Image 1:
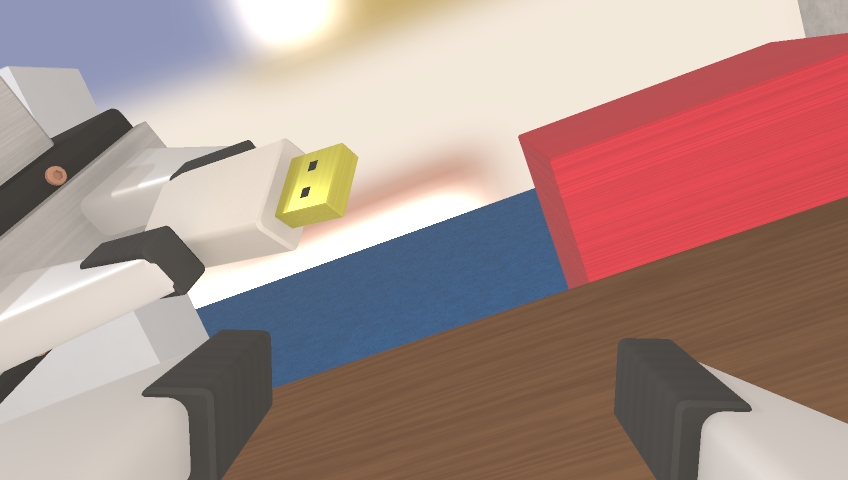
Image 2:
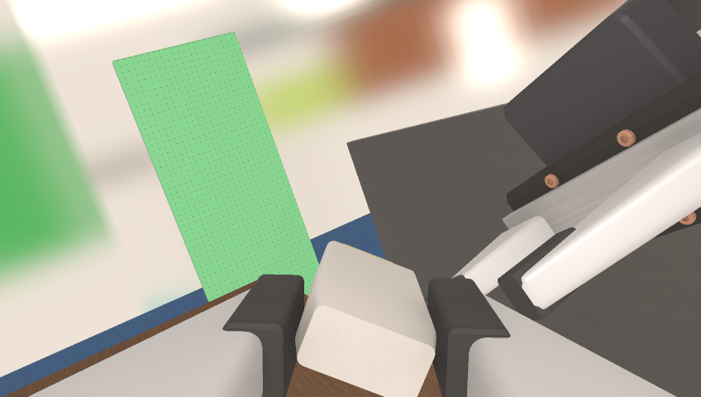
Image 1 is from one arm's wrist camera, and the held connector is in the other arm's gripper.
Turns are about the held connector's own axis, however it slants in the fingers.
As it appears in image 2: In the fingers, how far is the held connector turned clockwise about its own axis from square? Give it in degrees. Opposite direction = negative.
+21

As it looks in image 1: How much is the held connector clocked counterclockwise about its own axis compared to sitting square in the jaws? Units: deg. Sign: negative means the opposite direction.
+21

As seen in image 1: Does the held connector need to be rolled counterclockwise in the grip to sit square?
No

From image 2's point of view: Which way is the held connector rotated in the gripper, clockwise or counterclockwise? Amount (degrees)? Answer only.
21° clockwise
